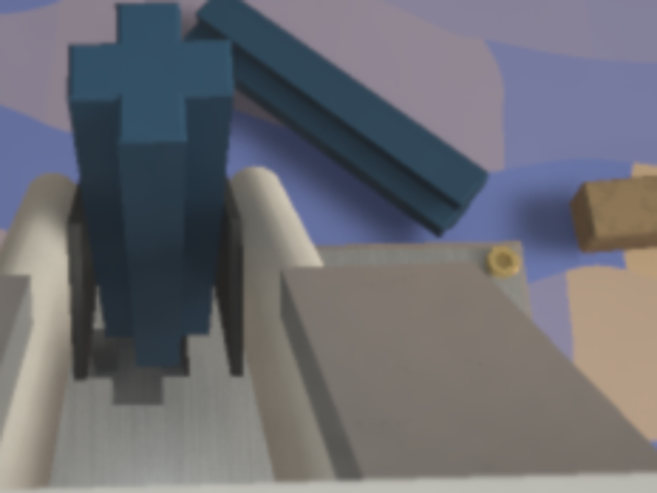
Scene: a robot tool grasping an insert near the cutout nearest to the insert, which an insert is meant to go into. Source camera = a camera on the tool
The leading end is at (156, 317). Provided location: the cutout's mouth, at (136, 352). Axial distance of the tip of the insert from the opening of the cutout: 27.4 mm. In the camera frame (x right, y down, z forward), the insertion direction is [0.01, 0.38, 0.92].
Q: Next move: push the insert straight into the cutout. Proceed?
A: Not yet. Swing the insert's back end 4° toward the bottom of the picture, pivoting on its leading end. Shift the insert 4.1 mm to the left. Then guide it straight in.
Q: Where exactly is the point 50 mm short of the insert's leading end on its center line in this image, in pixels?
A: (153, 197)
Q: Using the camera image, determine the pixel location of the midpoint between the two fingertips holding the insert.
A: (154, 235)
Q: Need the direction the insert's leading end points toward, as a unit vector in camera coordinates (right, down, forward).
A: [0.02, 0.45, 0.89]
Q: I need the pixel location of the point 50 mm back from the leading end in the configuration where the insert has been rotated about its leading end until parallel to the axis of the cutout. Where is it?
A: (156, 221)
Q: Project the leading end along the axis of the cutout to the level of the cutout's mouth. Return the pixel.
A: (157, 353)
